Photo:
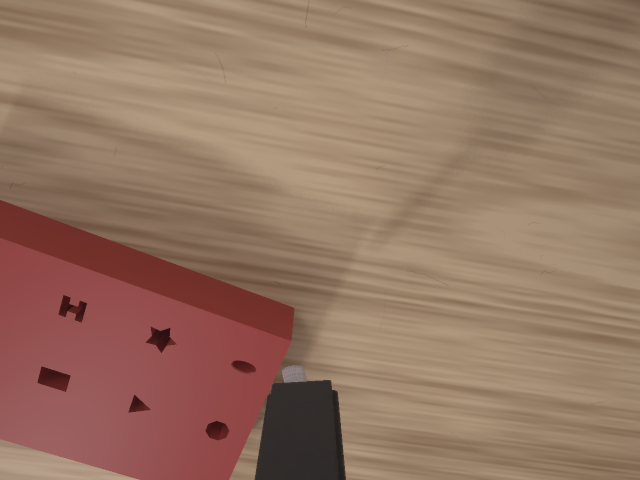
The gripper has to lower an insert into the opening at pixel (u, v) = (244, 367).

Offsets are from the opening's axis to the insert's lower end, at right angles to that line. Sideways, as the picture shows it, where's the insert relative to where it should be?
Too far right

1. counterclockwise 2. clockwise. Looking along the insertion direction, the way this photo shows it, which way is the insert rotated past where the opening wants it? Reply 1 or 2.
1

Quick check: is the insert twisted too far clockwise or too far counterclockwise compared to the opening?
counterclockwise

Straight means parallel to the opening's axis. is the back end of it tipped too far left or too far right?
right

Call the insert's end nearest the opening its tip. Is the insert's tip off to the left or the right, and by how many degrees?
The left, 9.0°

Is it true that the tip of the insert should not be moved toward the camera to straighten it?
No
